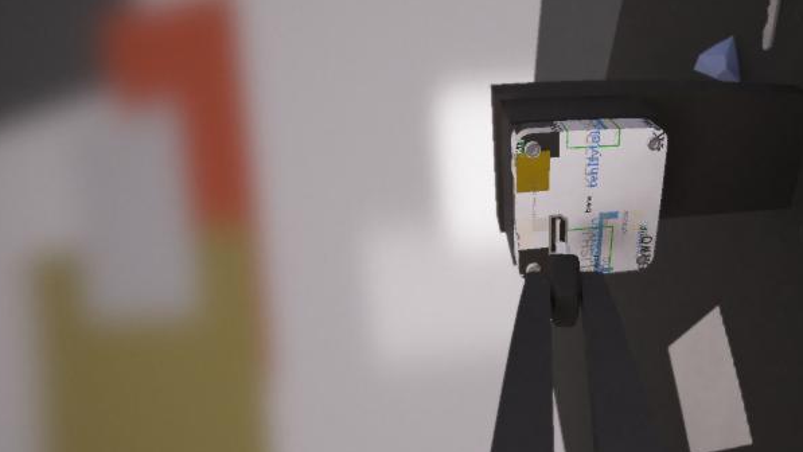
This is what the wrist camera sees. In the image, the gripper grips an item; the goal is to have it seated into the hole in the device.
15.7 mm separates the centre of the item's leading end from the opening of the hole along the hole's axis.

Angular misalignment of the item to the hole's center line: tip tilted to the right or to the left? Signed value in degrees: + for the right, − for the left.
+10
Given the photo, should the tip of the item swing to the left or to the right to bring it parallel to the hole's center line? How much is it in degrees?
left, 10 deg
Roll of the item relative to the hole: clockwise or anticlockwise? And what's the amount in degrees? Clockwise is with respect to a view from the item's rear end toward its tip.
clockwise, 2 deg
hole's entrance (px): (558, 234)
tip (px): (562, 259)
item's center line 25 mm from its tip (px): (565, 306)
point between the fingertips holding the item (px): (564, 278)
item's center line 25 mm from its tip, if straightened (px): (580, 304)
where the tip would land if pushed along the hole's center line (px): (553, 235)
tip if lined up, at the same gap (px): (568, 257)
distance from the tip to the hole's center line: 2 mm
